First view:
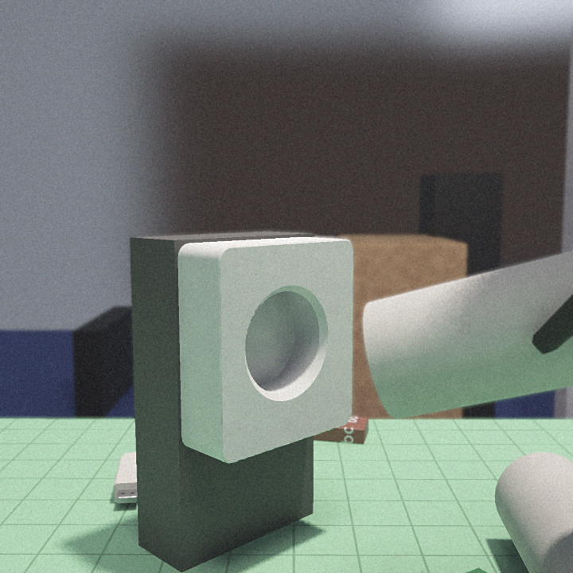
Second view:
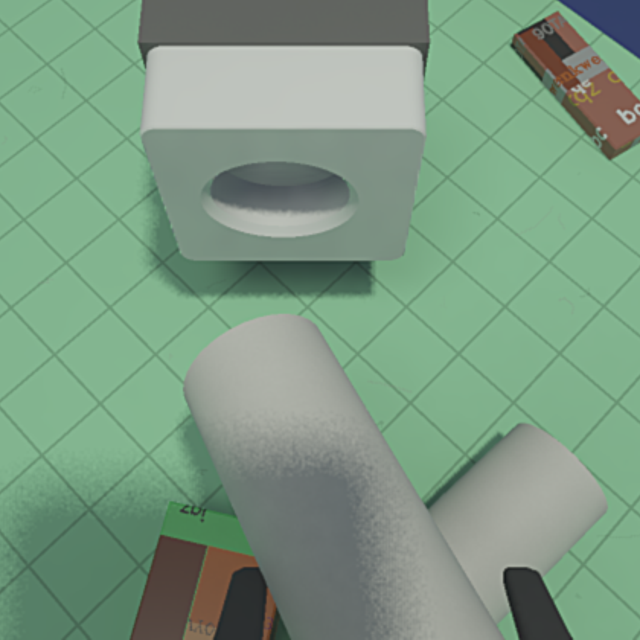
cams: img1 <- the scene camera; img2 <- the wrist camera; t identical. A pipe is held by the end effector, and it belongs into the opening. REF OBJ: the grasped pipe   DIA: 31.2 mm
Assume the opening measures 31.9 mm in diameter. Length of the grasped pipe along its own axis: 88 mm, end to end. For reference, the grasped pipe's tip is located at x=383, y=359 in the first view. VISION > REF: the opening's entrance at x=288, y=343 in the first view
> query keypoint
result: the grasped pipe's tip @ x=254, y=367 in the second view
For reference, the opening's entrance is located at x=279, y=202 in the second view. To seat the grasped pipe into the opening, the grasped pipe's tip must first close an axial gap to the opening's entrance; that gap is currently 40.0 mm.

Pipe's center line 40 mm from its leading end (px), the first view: x=540, y=325
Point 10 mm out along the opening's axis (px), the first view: x=312, y=348
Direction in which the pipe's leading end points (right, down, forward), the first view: [-0.90, 0.25, 0.35]
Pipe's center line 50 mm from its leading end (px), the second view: x=364, y=578
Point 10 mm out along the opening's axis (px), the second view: x=279, y=241
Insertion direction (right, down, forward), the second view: [0.00, -0.92, 0.40]
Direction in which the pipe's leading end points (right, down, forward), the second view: [-0.43, -0.67, 0.61]
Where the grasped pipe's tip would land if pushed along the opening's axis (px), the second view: x=260, y=197
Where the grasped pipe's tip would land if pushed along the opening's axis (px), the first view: x=278, y=338

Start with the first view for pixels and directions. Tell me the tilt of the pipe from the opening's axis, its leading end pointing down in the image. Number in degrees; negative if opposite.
23

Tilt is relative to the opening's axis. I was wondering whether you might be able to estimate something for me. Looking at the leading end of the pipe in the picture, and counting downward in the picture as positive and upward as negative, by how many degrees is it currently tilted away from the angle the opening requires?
+23°

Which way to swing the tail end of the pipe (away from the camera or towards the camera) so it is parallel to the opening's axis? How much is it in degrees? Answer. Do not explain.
Towards, 21°

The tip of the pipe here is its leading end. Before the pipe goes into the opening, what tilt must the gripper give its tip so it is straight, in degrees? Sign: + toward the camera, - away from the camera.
-21°

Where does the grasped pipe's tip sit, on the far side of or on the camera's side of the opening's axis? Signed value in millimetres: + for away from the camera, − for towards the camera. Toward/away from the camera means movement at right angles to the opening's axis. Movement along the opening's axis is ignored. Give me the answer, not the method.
-4.7

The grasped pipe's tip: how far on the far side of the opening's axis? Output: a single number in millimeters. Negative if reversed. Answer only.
-4.7

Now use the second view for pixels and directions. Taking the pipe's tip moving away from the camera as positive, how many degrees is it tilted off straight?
20°

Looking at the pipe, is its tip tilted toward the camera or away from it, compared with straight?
away
